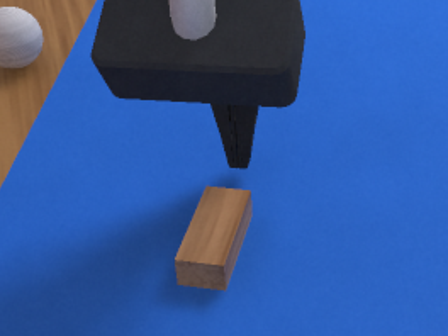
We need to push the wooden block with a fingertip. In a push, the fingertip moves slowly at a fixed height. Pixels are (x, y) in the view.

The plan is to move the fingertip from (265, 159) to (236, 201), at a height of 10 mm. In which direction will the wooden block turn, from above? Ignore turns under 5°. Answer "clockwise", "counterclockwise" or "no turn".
no turn

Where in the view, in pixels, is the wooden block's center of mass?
(215, 236)

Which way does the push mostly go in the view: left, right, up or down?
down
